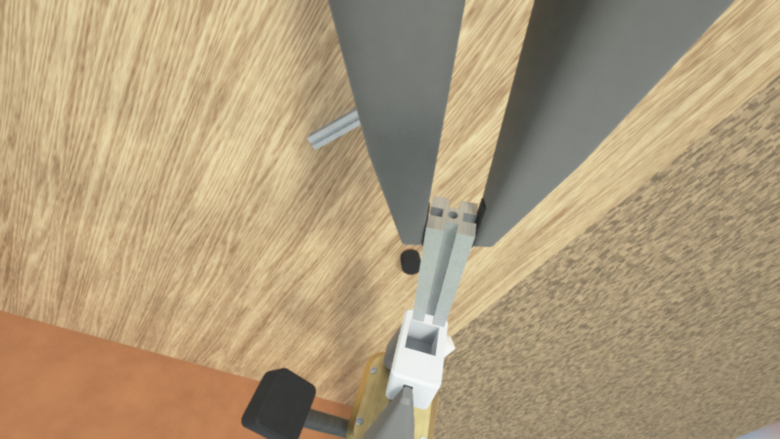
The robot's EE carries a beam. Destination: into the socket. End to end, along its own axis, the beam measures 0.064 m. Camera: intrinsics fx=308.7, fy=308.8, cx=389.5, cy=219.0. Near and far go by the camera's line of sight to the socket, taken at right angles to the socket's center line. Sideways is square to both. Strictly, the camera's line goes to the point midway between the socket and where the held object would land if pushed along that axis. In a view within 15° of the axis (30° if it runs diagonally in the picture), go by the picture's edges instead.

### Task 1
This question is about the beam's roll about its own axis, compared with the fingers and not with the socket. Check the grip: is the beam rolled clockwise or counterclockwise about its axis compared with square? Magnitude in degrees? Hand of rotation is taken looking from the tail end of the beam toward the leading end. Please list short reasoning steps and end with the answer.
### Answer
Across its leading end, its midline runs from (414, 304) to (446, 312)
Square in the fingers, that would run from (414, 308) to (446, 309)
So it's rolled about 13° clockwise
Final answer: clockwise, 13°
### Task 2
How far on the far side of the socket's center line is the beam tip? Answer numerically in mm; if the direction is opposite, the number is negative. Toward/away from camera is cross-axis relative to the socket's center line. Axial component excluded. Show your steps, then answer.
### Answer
Leading end at (430, 308), socket at (422, 337)
Gap along the axis ≈ 19.8 mm
Pushed straight in, it lands at (423, 329)
Its miss has a component of 7.8 px to the far side
Scale that way ≈ 1.78 px/mm
Offset = 7.8 / 1.78 = 4.4 mm
Final answer: 4.4
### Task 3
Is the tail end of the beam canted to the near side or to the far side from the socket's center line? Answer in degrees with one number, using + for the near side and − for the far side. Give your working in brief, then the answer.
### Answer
If it were straight, the beam would be seen about 33° from end-on
It's seen about 28° from end-on
Its tail end leans 33 - 28 = 5° to the near side, so its leading end points to the far side
Final answer: 5
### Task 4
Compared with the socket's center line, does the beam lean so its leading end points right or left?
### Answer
right
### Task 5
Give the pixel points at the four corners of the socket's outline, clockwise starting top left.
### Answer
(410, 319), (439, 327), (435, 356), (404, 347)
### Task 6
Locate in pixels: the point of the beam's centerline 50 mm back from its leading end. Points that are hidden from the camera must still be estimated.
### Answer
(446, 242)
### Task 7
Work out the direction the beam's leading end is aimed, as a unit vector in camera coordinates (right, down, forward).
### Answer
[-0.02, 0.68, 0.73]
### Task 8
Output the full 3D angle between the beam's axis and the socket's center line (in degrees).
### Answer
6°
